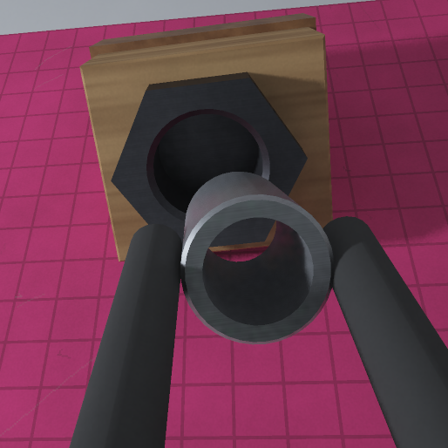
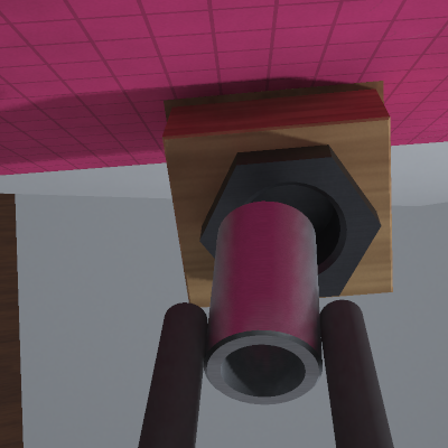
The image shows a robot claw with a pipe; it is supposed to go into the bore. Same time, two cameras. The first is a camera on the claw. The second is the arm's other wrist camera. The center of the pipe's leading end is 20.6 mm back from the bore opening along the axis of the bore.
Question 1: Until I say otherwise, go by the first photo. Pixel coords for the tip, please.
(238, 224)
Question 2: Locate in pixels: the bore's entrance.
(208, 169)
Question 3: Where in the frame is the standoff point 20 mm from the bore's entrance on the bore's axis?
(207, 193)
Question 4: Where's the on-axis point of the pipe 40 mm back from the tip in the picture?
(253, 260)
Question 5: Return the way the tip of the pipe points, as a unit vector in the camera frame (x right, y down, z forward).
[0.00, -0.13, 0.99]
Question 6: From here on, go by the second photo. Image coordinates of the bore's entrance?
(290, 233)
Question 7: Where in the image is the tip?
(266, 238)
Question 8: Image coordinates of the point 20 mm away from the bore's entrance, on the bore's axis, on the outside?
(292, 264)
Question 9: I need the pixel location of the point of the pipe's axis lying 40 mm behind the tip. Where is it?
(263, 343)
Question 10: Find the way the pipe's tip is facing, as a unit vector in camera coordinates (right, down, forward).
[0.02, -0.62, 0.78]
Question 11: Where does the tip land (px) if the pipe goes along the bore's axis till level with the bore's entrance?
(265, 208)
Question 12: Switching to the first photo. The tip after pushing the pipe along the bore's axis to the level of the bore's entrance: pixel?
(235, 197)
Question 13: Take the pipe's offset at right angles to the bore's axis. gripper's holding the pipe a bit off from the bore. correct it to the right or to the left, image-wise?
to the left
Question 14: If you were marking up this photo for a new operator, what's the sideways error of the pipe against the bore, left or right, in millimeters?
Right, 8.0 mm
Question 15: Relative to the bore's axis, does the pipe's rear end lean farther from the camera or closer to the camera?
closer
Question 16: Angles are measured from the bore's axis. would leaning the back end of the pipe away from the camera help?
yes
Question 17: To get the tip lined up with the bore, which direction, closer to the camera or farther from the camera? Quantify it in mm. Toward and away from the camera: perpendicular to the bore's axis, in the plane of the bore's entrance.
closer, 9.9 mm
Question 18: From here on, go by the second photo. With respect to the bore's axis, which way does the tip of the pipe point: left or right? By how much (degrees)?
right, 3°
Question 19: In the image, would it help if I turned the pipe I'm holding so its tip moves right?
No
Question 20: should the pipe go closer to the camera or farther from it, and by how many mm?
farther from the camera, 10.1 mm
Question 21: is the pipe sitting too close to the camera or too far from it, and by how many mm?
too close to the camera, 10.1 mm
